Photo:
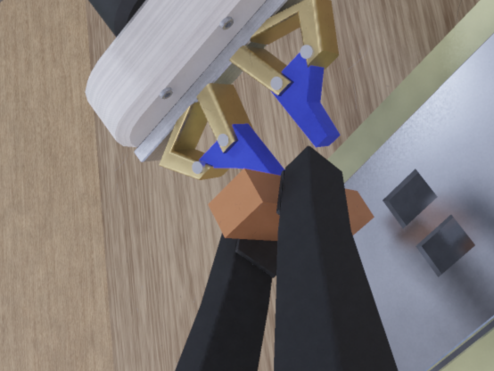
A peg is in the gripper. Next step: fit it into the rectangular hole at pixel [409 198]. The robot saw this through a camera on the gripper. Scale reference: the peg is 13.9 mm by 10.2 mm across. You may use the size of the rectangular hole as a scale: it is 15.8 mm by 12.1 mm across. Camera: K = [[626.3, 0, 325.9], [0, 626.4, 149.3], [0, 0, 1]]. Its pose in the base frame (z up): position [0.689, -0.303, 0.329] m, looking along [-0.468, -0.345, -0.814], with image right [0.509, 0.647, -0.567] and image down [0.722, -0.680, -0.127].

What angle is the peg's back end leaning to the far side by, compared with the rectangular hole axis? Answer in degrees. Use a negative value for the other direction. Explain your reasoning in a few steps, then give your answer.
Tip at [350, 217]
50 mm back along its center line: [244, 204]
If it were straight, that would be at [240, 209]
The difference has a component of 3.8 px to the near side
At about 3.06 px/mm, that's 3.8 / 3.06 = 1.2 mm
Its back end leans asin(1.2 / 50) = 1° that way, so its tip points to the far side
=> -1
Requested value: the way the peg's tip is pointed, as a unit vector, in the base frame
[0.00, -0.04, -1.00]
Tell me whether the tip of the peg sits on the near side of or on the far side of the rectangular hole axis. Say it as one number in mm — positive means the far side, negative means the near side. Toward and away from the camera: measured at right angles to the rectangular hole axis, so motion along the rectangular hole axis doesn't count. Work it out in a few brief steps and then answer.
Tip at [350, 217], rectangular hole at [409, 198]
Gap along the axis ≈ 17.6 mm
Pushed straight in, it lands at [378, 219]
Its miss has a component of 28.6 px to the far side
Scale that way ≈ 2.7 px/mm
Offset = 28.6 / 2.7 = 10.6 mm
=> 10.6
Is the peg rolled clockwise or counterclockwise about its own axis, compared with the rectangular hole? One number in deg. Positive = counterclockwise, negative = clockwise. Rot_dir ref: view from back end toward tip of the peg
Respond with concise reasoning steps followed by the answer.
Across its tip, its midline runs from [341, 204] to [358, 231]
Matched to the rectangular hole, that would run from [341, 205] to [358, 230]
So it's rolled about 2° clockwise
=> -2
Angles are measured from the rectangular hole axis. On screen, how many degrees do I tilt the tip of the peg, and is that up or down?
2°, up
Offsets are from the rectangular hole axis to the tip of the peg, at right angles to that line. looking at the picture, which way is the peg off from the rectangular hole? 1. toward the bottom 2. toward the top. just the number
1
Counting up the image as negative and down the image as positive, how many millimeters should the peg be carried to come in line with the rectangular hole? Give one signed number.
-7.9 mm
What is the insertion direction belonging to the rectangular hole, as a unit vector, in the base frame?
[0.00, 0.00, -1.00]
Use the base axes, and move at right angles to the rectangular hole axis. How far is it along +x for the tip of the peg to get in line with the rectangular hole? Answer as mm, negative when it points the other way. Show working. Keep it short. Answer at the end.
Move toward the bottom of the picture ≈ -7.9 mm, along [0.70, -0.71, 0.00]
Move to the far side ≈ -10.6 mm, along [-0.71, -0.70, 0.00]
x: -7.9 × 0.7 + -10.6 × -0.71 = 2.0 mm
=> 2.0
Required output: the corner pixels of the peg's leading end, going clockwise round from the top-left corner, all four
[326, 218], [357, 190], [374, 217], [342, 244]
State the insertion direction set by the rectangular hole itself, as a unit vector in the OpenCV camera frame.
[0.57, 0.13, 0.81]
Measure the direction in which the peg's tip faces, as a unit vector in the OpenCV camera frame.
[0.54, 0.15, 0.83]
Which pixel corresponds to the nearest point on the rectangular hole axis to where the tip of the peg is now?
[382, 194]
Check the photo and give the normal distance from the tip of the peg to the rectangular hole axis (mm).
13.2
